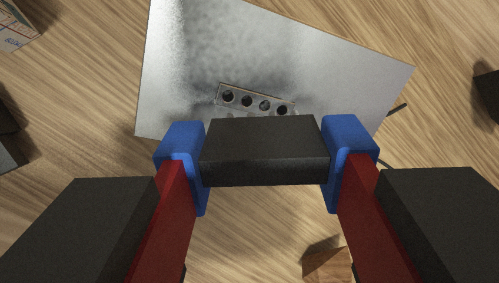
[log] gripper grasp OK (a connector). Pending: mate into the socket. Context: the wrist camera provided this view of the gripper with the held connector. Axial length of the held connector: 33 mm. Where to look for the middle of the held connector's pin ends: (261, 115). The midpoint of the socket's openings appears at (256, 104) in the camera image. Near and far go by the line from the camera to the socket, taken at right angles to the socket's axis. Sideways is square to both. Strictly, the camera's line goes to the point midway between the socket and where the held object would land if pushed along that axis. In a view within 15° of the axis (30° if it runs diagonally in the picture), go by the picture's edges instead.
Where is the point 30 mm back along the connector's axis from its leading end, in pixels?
(263, 166)
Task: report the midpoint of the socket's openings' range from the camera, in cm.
10.1 cm
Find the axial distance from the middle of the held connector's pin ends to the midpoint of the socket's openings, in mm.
11.4 mm
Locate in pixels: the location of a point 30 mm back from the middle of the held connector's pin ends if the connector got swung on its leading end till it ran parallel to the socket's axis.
(285, 161)
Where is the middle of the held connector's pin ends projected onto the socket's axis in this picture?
(262, 115)
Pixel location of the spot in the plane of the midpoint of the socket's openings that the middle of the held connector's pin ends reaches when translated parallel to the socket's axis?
(255, 104)
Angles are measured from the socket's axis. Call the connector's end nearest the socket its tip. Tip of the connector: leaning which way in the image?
Right
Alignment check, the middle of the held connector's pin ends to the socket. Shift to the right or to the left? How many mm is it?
Right, 0.1 mm
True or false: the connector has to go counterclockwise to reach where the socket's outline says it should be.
False.
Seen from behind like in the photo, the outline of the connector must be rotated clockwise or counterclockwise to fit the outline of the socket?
clockwise
